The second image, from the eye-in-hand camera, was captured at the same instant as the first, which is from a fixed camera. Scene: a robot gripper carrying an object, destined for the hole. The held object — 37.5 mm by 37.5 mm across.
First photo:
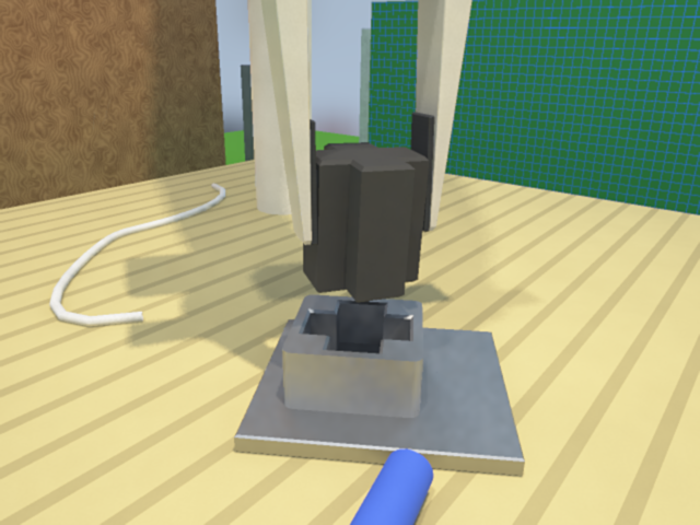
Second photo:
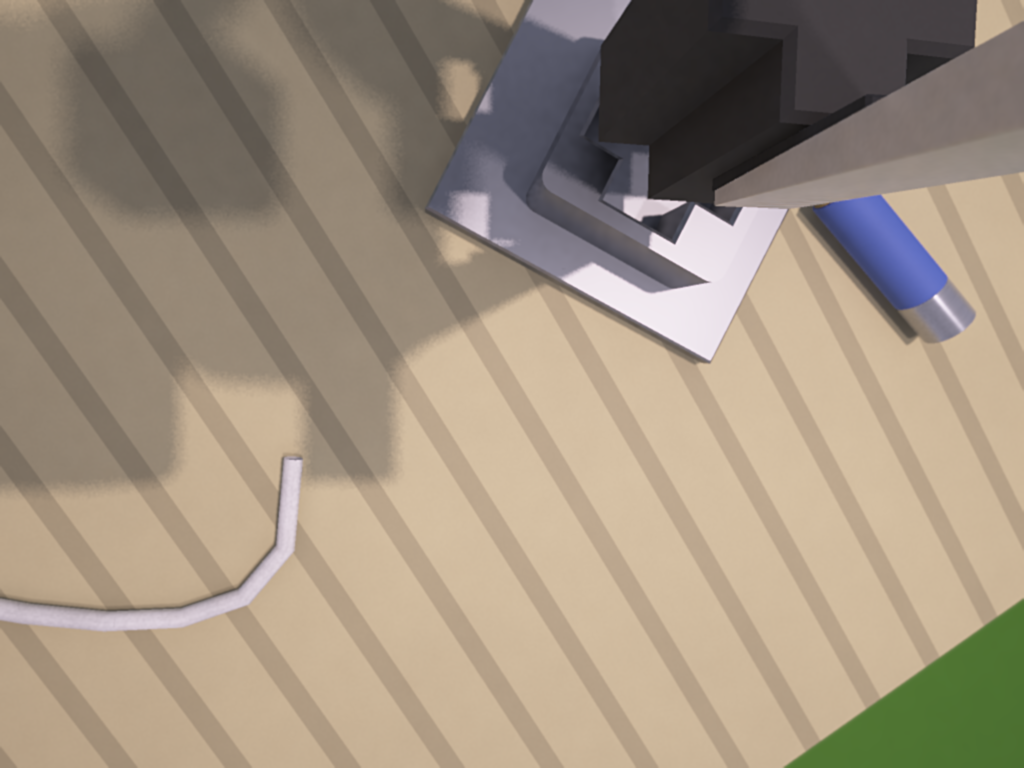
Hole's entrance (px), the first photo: x=357, y=324
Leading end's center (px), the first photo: x=359, y=278
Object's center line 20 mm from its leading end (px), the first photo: x=362, y=225
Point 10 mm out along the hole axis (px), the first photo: x=358, y=299
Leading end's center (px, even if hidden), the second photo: x=691, y=104
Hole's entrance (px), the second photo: x=678, y=141
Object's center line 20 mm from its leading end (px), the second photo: x=746, y=59
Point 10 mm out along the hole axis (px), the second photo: x=698, y=127
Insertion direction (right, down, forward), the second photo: [-0.14, -0.07, 0.99]
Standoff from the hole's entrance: 15.9 mm
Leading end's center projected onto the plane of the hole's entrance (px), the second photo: x=660, y=131
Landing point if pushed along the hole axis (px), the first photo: x=359, y=318
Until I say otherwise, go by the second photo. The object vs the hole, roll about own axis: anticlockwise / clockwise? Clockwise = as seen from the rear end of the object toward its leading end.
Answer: Anticlockwise
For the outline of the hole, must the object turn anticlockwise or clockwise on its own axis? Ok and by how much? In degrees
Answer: 26 degrees clockwise
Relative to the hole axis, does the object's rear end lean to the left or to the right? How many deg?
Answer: 2 degrees right
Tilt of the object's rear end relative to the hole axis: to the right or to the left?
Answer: Right
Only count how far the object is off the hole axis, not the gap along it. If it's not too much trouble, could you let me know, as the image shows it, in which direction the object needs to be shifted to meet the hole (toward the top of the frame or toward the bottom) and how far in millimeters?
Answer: Toward the bottom of the frame, 2.1 mm
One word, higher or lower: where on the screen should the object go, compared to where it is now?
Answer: lower
